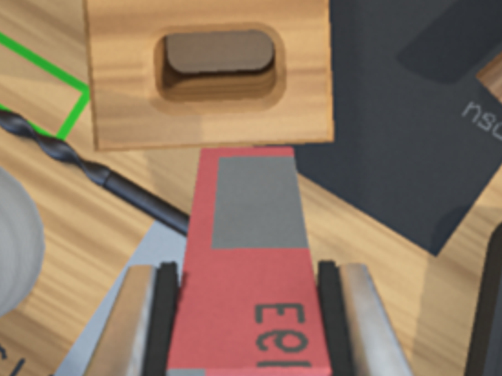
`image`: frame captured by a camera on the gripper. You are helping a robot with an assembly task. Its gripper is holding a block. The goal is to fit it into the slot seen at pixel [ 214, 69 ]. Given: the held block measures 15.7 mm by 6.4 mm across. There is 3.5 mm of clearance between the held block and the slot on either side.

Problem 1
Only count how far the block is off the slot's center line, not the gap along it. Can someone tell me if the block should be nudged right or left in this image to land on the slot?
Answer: It should be nudged left.
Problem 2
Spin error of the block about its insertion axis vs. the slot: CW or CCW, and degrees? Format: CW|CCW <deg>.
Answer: CW 3
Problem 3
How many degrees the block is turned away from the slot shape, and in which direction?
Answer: 3° clockwise
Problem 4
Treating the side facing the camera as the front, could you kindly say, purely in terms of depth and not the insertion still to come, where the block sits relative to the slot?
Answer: Behind it
